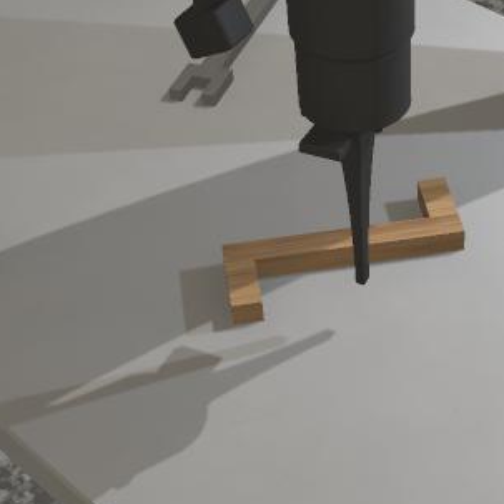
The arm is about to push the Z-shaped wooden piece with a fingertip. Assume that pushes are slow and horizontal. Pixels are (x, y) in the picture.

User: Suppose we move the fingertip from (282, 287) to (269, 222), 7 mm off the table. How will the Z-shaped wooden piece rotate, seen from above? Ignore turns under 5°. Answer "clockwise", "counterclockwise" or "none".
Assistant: clockwise
